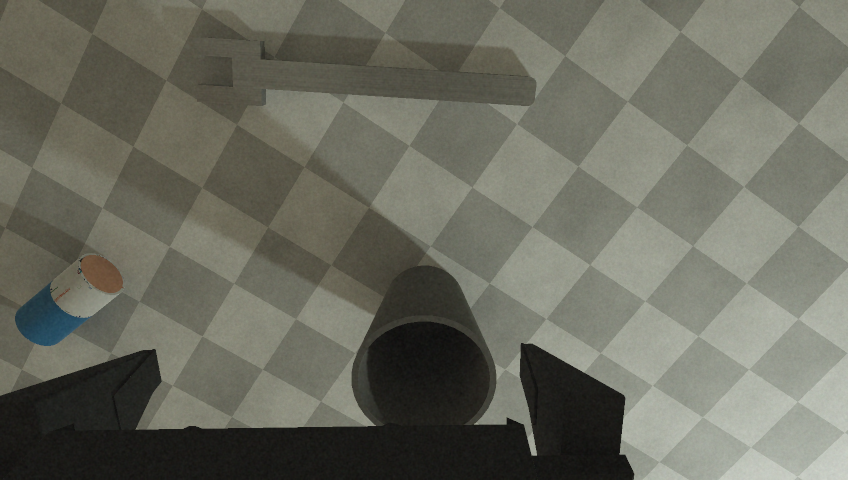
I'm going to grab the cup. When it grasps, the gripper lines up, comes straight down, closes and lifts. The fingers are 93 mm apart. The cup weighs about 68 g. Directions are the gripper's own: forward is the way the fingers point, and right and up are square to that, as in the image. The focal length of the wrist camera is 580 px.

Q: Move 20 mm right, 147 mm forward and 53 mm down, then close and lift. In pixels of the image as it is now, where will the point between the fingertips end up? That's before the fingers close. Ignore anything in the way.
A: (423, 303)

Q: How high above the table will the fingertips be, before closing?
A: 85 mm

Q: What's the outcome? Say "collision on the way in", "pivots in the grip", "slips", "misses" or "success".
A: slips

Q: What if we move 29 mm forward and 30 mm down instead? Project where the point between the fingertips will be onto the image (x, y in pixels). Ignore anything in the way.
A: (358, 398)

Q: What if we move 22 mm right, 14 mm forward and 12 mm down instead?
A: (425, 373)

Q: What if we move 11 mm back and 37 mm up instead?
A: (319, 240)

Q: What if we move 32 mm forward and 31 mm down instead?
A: (359, 393)

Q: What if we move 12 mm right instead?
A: (384, 361)

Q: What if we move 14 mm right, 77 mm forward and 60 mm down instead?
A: (408, 392)

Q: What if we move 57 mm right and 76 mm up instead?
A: (582, 44)

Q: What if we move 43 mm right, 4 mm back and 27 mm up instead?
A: (509, 266)
